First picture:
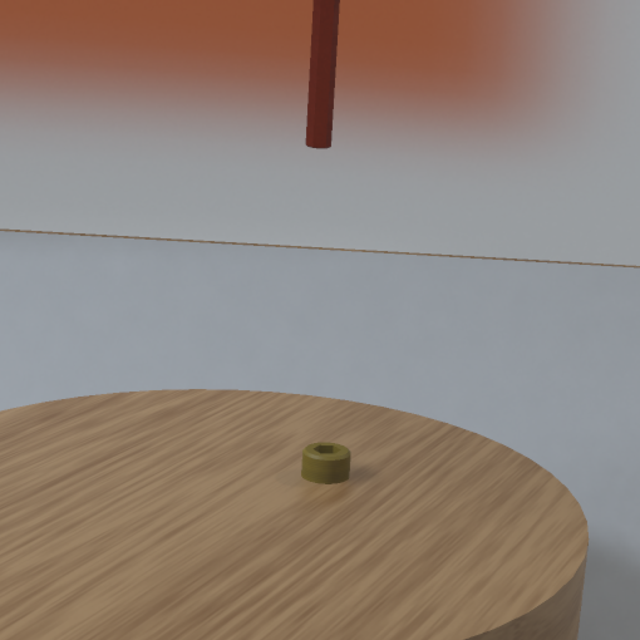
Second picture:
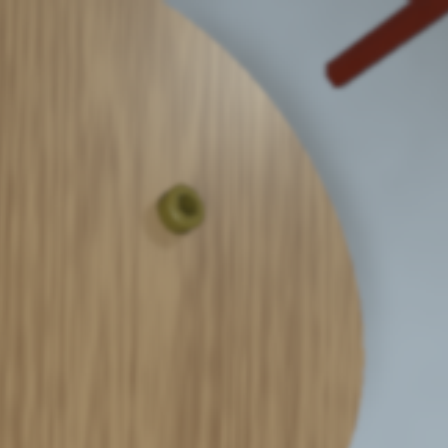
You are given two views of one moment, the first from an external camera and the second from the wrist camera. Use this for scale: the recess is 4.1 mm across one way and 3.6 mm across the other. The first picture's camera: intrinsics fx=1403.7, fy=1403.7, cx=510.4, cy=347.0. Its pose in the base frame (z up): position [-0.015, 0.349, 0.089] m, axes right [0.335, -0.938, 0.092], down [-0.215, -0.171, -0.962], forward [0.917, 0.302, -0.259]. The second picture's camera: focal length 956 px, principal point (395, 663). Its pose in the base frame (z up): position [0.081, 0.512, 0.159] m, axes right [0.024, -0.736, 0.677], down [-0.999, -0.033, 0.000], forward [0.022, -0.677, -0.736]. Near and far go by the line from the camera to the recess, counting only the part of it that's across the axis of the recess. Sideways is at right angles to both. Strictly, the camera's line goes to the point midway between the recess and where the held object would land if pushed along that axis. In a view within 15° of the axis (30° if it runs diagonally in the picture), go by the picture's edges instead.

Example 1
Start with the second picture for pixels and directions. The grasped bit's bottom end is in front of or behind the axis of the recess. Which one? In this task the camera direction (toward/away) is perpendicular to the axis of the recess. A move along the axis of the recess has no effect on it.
in front
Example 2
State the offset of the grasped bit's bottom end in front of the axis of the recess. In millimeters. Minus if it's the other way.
3.0
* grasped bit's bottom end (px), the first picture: (318, 147)
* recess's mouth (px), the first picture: (327, 449)
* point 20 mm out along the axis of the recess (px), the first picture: (335, 315)
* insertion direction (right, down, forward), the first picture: [-0.09, 0.96, 0.26]
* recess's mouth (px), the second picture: (187, 205)
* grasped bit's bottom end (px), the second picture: (333, 76)
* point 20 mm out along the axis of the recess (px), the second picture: (256, 158)
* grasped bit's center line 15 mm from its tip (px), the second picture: (414, 18)
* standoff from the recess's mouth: 43.3 mm
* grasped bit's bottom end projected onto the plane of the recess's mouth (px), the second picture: (165, 197)
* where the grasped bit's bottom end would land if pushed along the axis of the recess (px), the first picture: (301, 444)
